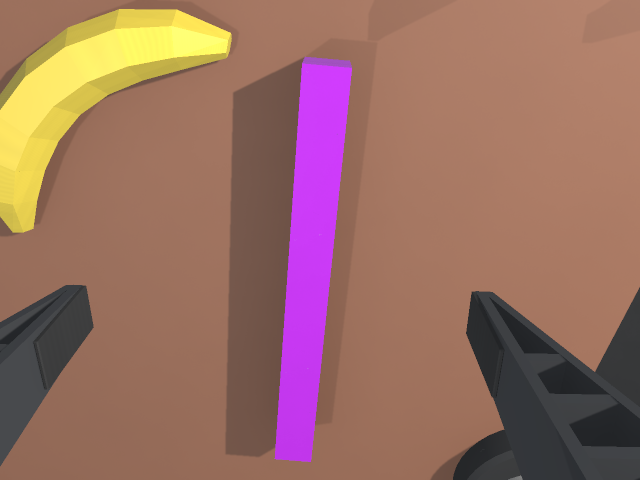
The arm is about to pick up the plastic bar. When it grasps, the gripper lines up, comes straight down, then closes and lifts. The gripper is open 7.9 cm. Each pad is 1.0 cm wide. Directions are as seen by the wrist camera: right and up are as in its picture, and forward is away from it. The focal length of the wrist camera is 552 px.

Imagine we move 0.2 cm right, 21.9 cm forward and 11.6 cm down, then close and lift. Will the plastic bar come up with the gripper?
No

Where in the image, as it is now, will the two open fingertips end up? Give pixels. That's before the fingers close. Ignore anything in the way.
[244, 455] and [375, 457]
